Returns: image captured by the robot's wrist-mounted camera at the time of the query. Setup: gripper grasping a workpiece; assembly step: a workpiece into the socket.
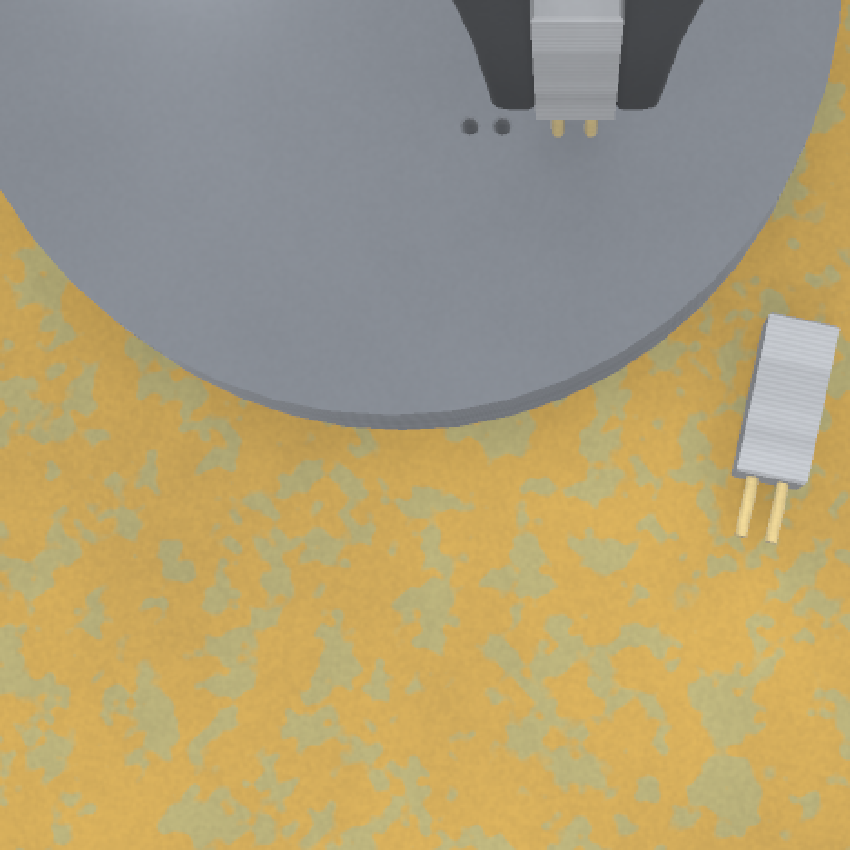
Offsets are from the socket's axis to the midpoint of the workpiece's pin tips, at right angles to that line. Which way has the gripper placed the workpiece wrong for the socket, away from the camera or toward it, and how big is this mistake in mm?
Toward the camera, 1.2 mm.
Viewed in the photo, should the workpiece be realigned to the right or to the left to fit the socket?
Left
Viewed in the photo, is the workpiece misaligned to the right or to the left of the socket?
Right
